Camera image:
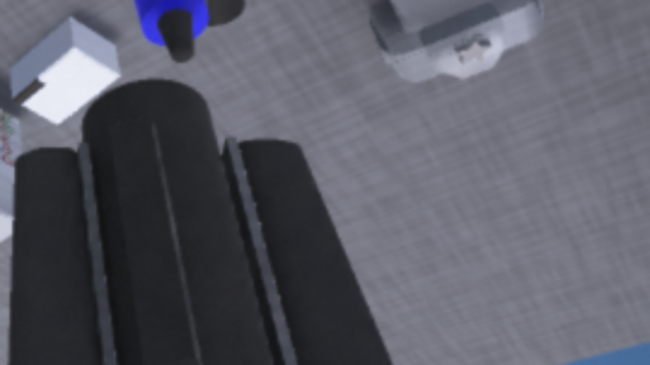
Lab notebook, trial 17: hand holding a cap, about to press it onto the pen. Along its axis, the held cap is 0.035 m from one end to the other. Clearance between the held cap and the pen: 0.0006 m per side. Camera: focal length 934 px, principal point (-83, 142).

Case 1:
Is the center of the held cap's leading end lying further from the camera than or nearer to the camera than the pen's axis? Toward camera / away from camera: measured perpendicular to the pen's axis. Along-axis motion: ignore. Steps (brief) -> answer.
Leading end at (144, 121), pen at (182, 54)
Gap along the axis ≈ 11.7 mm
Pushed straight on, it lands at (130, 47)
Its miss has a component of 18.0 px nearer to the camera
Scale that way ≈ 6.13 px/mm
Offset = 18.0 / 6.13 = 2.9 mm
Answer: Nearer
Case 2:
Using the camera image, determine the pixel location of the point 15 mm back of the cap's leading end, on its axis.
(165, 235)
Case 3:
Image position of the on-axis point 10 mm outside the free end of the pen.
(197, 117)
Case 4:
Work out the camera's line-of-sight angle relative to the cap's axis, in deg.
48
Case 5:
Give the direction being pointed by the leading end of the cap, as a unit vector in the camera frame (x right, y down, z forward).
[0.02, -0.75, 0.66]
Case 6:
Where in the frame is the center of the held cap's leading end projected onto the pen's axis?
(200, 128)
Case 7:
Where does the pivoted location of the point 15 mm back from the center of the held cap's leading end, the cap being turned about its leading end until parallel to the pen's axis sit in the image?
(165, 235)
